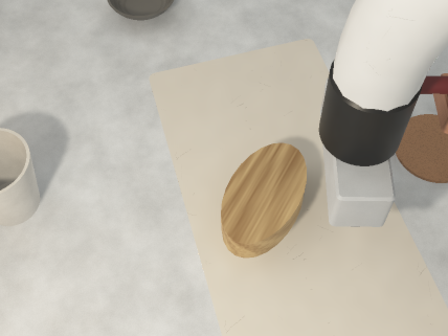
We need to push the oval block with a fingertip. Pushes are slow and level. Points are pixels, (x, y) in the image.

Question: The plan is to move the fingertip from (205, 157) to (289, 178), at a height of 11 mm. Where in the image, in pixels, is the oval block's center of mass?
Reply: (264, 198)

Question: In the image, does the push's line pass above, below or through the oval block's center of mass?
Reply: Above it

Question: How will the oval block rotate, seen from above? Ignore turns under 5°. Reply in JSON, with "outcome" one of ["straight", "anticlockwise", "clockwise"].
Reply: {"outcome": "clockwise"}
